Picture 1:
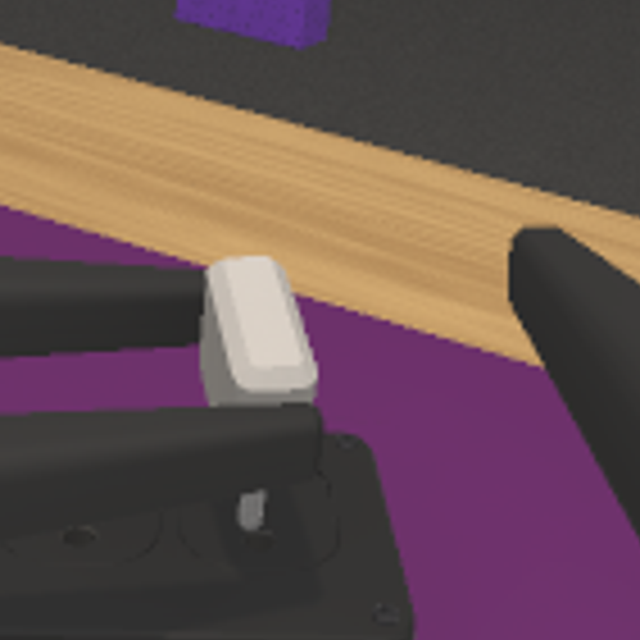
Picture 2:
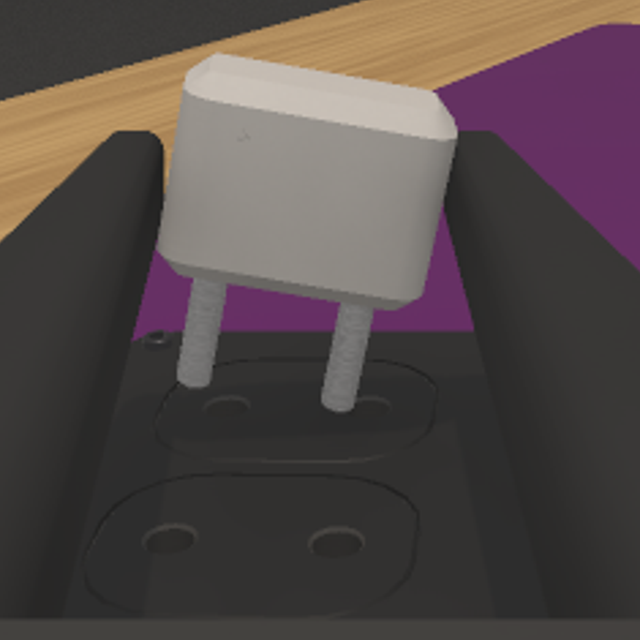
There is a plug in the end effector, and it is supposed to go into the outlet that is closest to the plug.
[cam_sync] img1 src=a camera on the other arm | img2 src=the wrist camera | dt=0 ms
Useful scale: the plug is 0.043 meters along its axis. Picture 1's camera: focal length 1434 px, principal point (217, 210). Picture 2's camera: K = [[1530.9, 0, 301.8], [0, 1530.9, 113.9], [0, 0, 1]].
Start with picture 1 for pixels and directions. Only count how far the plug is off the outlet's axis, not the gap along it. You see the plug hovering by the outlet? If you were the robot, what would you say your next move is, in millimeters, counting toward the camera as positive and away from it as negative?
+3 mm
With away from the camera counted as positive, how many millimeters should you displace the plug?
-3 mm
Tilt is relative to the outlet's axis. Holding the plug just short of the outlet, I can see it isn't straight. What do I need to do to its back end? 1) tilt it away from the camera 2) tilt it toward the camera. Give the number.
1
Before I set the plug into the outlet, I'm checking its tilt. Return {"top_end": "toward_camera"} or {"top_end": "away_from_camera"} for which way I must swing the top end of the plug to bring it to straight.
{"top_end": "away_from_camera"}
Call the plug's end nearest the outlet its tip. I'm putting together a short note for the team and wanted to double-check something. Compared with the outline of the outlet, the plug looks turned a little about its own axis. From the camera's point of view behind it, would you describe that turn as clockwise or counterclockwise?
Counterclockwise
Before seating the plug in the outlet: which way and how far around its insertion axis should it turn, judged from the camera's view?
clockwise 8°
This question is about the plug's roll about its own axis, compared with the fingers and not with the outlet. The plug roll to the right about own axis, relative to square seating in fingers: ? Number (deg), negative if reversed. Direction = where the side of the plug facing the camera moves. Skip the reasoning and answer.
0
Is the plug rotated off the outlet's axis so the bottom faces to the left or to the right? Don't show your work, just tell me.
left
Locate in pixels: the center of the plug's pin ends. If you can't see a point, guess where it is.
(240, 482)
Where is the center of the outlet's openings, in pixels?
(256, 509)
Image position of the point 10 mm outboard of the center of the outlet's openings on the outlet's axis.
(260, 463)
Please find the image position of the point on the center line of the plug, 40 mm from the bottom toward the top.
(260, 322)
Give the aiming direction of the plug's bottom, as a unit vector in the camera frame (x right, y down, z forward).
[-0.08, 0.80, 0.60]
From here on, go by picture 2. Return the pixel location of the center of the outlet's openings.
(296, 406)
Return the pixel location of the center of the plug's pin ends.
(264, 394)
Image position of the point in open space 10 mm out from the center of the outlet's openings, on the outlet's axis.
(291, 337)
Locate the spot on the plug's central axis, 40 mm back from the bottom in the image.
(320, 104)
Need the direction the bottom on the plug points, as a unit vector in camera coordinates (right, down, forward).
[-0.18, 0.94, 0.29]
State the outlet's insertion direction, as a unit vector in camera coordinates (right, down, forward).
[0.07, 0.96, 0.27]
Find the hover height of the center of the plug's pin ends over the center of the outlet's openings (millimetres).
3 mm
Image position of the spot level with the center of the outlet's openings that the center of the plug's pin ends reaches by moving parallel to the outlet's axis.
(266, 417)
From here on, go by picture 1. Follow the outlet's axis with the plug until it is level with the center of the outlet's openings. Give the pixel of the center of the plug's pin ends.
(238, 498)
